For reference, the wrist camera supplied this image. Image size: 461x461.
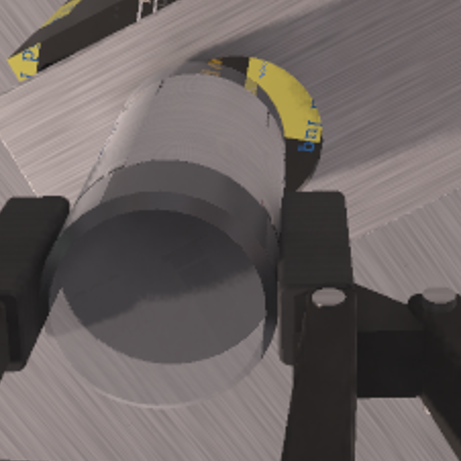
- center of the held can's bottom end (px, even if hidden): (201, 139)
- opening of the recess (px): (237, 138)
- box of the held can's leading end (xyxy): [127, 68, 275, 208]
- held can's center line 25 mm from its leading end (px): (189, 186)
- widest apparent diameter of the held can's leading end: 149 px
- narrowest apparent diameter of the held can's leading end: 139 px
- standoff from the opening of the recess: 2.0 mm
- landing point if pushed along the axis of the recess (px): (202, 136)
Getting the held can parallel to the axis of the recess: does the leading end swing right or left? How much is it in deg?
0°
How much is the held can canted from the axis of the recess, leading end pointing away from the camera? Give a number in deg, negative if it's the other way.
0
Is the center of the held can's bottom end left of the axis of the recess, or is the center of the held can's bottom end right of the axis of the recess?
left
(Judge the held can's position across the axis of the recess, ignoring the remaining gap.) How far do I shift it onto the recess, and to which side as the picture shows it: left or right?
7.6 mm to the right
